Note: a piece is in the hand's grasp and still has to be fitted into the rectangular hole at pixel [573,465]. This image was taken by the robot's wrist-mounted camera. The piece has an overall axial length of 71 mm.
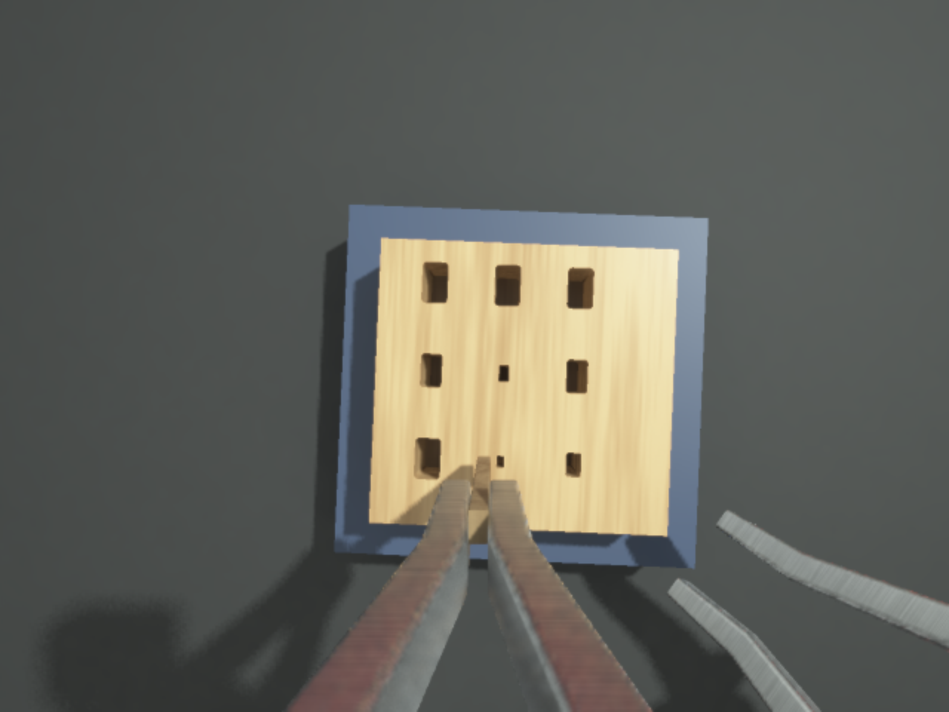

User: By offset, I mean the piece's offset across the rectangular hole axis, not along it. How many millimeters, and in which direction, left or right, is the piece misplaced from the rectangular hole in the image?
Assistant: 29.4 mm, left
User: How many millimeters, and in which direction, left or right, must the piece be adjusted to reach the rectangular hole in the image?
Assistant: 29.4 mm, right
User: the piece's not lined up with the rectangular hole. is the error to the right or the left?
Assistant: to the left
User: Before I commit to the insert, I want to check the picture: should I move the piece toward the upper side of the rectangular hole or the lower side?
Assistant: Move it toward the lower side in the picture.
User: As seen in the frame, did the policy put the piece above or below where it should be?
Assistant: Above
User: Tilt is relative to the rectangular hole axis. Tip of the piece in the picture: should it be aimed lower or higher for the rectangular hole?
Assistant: lower
